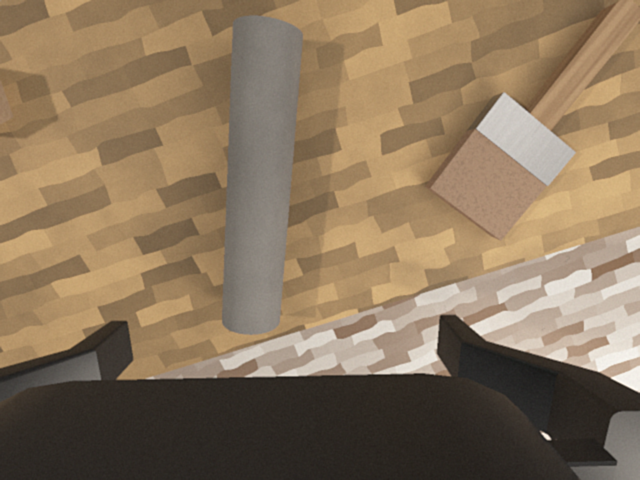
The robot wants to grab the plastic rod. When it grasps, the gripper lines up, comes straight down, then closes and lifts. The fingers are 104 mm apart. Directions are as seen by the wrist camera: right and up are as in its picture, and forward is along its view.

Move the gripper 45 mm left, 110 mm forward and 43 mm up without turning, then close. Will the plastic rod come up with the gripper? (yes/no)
yes

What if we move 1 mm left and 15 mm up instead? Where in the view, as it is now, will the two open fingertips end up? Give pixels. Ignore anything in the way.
(128, 295) and (435, 290)

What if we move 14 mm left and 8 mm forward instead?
(105, 334) and (393, 329)

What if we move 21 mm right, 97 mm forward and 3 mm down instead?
(252, 298) and (417, 295)

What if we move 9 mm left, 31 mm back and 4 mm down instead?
(20, 396) and (448, 386)
